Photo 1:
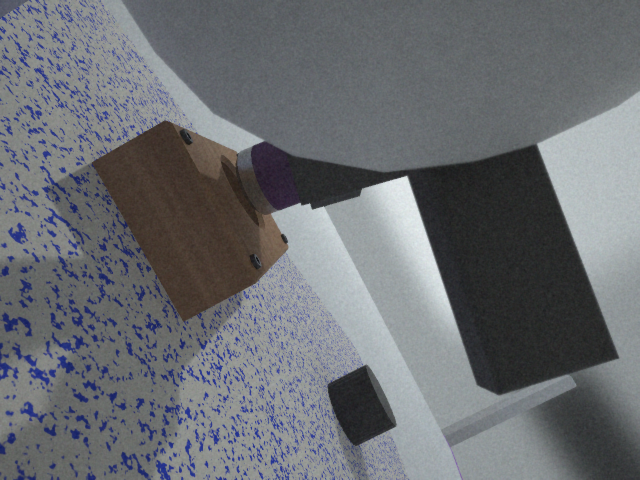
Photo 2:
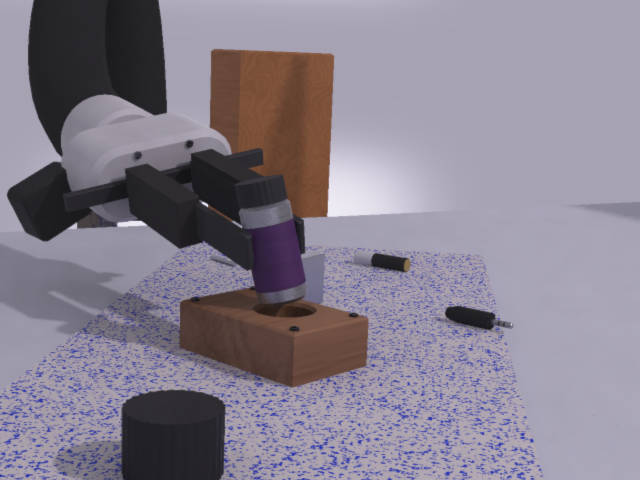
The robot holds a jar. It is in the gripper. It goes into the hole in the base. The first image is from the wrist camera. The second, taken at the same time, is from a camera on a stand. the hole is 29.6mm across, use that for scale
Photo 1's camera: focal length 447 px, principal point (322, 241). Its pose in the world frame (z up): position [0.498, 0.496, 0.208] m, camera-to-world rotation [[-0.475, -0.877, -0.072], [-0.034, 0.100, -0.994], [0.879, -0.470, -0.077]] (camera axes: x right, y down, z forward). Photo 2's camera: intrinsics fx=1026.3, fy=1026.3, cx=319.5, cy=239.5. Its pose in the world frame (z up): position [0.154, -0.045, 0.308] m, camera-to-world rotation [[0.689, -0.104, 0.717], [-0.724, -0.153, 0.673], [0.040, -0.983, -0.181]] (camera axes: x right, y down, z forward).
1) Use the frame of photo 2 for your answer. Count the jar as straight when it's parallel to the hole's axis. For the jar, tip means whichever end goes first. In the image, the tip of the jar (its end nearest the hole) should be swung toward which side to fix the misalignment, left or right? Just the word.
left
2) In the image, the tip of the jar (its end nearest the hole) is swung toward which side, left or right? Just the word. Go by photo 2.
right
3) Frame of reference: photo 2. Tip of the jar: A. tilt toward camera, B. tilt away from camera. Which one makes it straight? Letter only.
B
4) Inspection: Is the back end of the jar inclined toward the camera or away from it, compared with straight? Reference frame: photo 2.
The back end is inclined 2° away from the camera.
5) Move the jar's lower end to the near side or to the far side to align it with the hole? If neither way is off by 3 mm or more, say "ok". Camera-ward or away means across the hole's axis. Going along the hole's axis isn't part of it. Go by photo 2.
ok
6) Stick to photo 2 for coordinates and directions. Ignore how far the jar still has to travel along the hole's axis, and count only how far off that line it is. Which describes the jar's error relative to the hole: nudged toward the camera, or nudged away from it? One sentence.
It's nudged away from the camera.
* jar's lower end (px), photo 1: (250, 184)
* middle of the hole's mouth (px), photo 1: (243, 192)
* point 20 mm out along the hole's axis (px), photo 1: (287, 168)
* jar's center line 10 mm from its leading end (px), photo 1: (273, 175)
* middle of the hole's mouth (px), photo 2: (284, 309)
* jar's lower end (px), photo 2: (283, 300)
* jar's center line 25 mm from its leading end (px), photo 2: (274, 253)
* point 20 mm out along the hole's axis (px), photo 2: (286, 271)
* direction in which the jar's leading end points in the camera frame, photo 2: [0.19, 0.97, 0.16]
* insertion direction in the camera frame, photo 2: [-0.04, 0.98, 0.18]
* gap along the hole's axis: 4.3 mm
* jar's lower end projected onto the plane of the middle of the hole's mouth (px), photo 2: (283, 308)
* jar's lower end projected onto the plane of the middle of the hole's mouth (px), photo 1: (241, 189)
